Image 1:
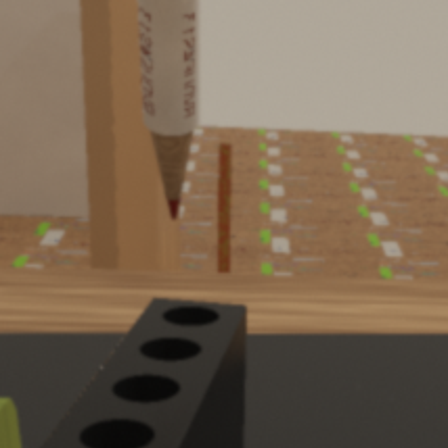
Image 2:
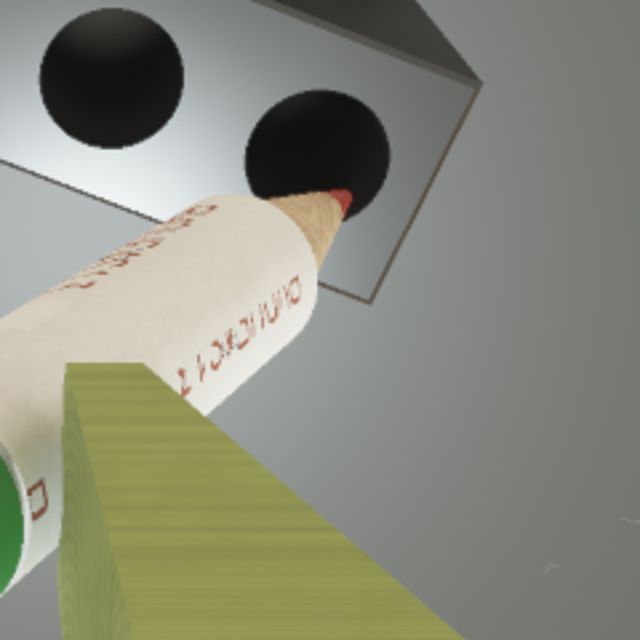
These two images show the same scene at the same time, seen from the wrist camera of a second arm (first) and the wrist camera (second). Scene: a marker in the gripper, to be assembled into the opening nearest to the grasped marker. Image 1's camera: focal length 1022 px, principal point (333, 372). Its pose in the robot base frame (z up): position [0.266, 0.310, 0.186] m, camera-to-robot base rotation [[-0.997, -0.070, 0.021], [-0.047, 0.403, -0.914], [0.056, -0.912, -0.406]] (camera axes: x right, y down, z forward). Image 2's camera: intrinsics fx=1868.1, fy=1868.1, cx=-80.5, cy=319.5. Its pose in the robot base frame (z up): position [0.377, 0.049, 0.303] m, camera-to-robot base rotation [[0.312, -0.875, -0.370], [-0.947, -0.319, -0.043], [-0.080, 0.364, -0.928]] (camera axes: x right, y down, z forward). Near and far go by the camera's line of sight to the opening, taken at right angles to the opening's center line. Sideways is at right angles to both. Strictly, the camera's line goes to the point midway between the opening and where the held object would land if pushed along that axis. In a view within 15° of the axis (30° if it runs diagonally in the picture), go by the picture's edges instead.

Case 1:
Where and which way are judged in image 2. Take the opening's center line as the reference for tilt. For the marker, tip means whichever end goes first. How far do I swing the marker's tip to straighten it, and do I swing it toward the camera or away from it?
14°, toward the camera
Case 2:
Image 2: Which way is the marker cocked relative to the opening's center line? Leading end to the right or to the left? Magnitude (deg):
20 deg right
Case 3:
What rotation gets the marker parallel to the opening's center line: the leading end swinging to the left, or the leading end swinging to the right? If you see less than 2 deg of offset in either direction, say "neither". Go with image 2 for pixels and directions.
left
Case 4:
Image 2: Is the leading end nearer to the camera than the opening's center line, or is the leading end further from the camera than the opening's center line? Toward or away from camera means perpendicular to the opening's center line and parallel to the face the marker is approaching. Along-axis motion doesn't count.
nearer
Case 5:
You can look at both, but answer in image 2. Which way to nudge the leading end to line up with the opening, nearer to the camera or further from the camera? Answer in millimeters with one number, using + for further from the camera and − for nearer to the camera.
+5.5
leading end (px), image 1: (173, 218)
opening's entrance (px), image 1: (191, 315)
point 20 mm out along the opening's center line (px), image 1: (190, 258)
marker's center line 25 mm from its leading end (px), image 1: (172, 153)
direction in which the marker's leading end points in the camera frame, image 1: [-0.10, 0.67, 0.74]
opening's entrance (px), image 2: (316, 159)
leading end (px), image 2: (344, 196)
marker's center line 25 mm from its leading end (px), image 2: (274, 247)
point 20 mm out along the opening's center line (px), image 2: (336, 206)
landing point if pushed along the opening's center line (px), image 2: (310, 118)
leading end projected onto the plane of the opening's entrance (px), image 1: (174, 318)
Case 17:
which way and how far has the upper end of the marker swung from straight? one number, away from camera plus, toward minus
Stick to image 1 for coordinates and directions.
-24°
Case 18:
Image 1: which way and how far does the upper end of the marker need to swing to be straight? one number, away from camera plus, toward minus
+24°
